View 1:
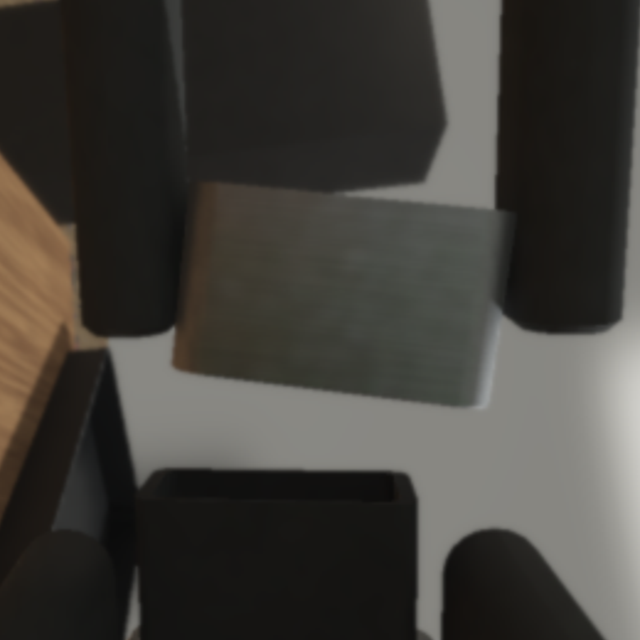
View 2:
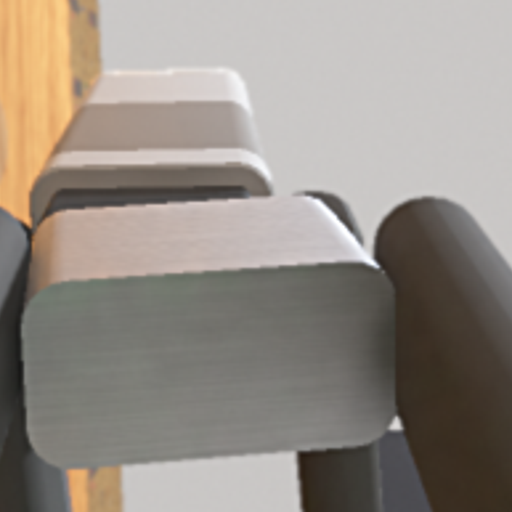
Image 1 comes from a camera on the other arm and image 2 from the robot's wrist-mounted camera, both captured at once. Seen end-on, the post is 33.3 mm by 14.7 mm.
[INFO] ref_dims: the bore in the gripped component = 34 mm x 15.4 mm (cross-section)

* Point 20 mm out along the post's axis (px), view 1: (273, 323)

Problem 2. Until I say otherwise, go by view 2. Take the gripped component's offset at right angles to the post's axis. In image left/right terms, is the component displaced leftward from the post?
No

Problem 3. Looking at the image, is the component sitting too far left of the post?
No

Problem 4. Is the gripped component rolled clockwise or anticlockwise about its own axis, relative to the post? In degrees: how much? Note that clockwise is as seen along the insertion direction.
0°
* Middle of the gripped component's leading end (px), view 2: (186, 278)
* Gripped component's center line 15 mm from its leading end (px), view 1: (340, 262)
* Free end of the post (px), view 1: (275, 484)

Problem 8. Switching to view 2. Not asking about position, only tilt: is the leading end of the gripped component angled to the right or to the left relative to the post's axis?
Left
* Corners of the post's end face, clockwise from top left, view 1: (155, 467), (408, 470), (420, 504), (130, 499)
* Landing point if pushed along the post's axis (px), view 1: (326, 472)

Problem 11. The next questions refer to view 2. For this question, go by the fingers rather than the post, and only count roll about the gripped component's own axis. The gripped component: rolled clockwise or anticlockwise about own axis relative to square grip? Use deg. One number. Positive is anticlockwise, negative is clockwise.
+1
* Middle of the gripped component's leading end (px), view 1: (325, 379)

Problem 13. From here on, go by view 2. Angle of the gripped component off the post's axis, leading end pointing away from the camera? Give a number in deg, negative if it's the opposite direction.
+1

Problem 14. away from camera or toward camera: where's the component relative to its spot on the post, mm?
toward camera, 6.7 mm

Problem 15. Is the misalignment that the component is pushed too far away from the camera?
No
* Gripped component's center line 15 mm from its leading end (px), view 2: (203, 331)
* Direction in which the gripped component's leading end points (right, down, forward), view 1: [-0.10, 0.99, 0.13]
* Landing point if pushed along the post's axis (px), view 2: (186, 242)
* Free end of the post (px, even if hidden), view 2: (144, 285)
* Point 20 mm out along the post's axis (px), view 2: (135, 354)

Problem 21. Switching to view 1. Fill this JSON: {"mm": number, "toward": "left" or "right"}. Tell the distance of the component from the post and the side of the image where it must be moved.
{"mm": 6.4, "toward": "left"}

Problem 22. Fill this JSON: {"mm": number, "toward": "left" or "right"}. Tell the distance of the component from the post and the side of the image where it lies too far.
{"mm": 6.4, "toward": "right"}
